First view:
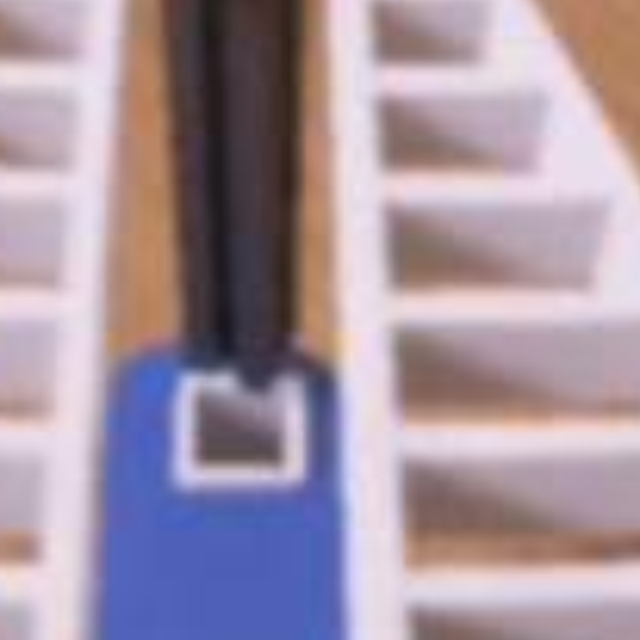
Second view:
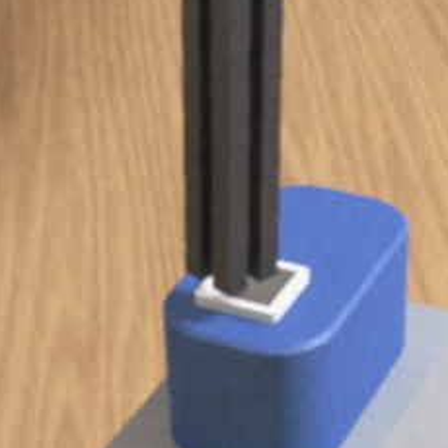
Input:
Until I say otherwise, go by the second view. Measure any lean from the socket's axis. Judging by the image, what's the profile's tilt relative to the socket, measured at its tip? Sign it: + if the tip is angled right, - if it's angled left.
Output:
-2°
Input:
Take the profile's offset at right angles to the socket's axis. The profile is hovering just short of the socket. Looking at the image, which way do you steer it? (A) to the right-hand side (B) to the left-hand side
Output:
A
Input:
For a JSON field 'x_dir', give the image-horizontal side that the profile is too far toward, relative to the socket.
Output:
left
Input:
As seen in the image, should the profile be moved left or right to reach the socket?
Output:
Right
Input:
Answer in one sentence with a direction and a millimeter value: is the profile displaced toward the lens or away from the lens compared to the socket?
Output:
It is displaced 6.1 mm toward the lens.
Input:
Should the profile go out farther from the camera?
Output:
Yes
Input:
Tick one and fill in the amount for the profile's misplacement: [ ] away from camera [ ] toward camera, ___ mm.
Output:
Toward camera, 6.1 mm
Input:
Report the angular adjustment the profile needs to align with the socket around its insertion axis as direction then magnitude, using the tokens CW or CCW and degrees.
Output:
CCW 22
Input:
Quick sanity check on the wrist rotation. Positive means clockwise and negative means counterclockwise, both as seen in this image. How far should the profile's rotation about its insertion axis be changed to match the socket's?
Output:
-22°
